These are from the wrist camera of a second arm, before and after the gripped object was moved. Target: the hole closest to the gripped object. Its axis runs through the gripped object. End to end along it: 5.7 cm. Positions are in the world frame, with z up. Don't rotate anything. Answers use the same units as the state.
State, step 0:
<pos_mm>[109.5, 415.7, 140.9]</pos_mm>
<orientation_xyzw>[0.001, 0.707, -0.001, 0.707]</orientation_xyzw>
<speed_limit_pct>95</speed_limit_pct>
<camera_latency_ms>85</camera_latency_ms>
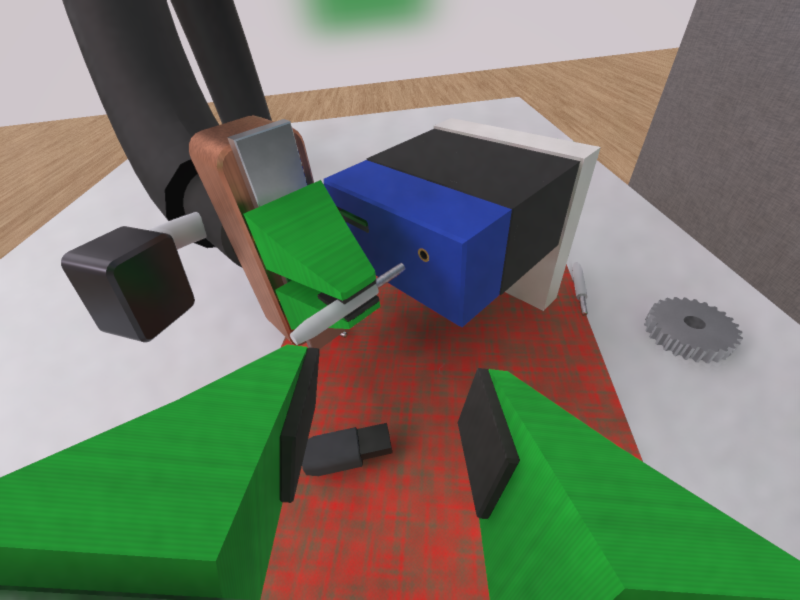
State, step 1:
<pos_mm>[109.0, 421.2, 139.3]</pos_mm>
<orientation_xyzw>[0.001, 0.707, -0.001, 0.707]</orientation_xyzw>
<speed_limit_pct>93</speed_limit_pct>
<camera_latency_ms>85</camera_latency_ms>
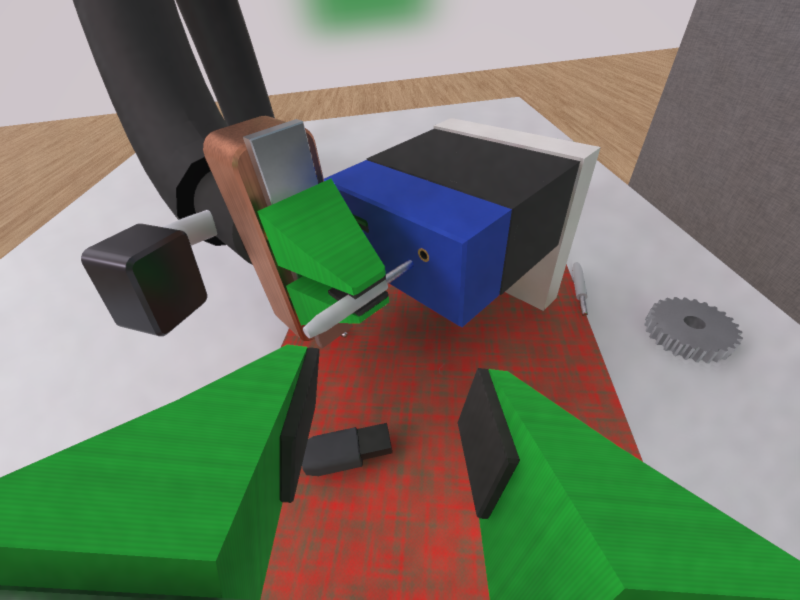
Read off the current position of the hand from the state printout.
[109.0, 421.2, 139.3]
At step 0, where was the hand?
[109.5, 415.7, 140.9]
